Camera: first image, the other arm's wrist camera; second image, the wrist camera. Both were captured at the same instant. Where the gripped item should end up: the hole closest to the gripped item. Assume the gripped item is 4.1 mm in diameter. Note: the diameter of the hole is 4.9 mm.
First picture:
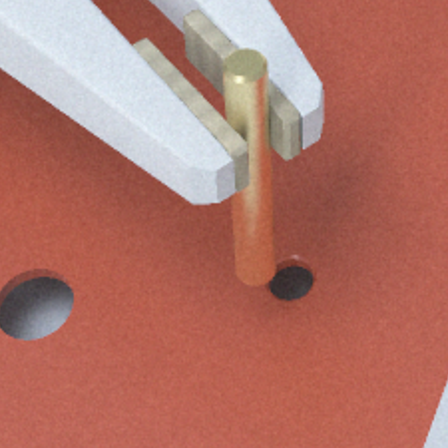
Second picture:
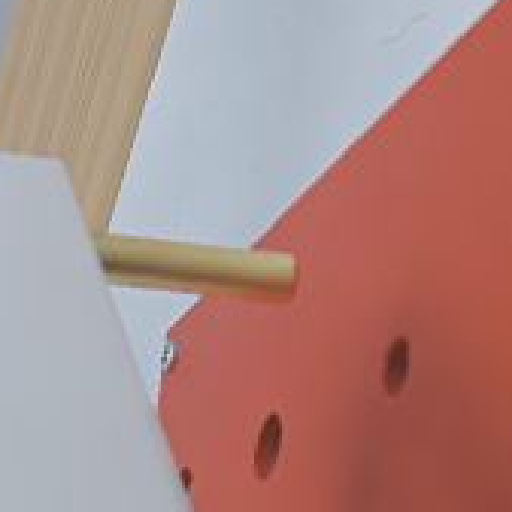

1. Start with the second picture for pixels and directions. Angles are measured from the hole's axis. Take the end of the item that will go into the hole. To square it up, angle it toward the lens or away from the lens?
Away from the lens

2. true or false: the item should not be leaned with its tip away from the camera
false

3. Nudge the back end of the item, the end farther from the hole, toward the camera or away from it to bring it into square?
Toward the camera

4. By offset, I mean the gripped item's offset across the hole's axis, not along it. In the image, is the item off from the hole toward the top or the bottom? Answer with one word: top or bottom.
top

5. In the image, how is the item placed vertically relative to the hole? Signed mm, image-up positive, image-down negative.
+5 mm

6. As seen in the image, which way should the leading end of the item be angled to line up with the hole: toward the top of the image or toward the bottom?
bottom
